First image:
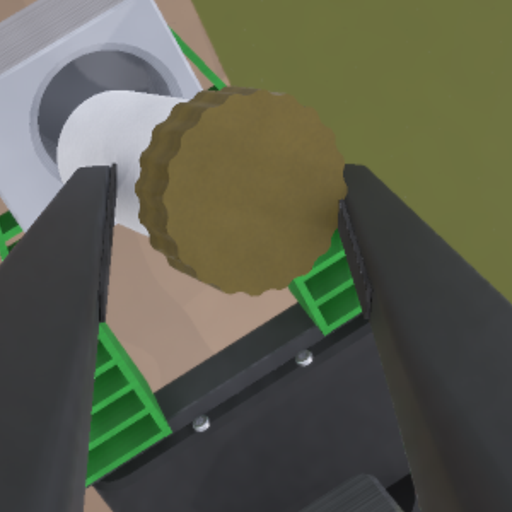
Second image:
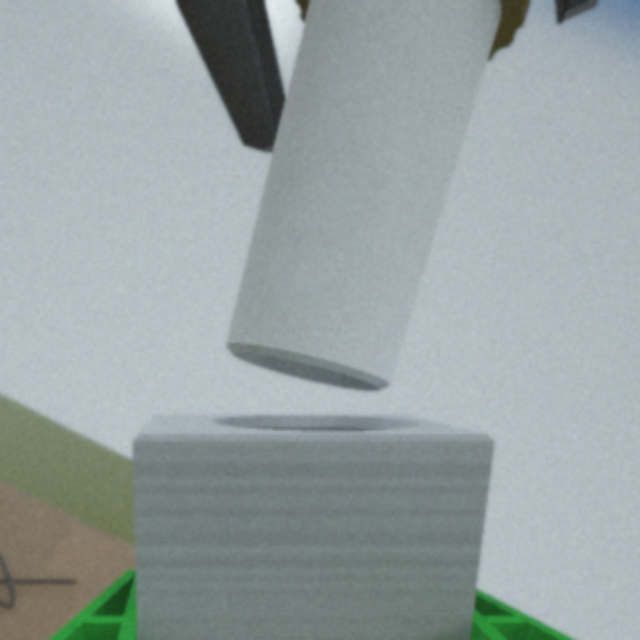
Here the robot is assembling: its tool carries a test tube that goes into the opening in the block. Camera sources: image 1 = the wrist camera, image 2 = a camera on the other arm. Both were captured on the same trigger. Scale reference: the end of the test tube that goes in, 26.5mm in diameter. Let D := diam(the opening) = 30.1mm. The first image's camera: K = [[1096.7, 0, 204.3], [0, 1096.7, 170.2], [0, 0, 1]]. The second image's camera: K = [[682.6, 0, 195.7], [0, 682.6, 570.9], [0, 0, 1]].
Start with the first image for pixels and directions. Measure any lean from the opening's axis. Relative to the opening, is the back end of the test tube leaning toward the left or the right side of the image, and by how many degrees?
Toward the right side, 10 degrees
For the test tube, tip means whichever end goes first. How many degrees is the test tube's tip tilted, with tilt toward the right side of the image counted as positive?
-10°
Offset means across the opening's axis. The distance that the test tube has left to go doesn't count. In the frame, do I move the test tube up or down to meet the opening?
up
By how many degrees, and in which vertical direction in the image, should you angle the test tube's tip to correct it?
10° up
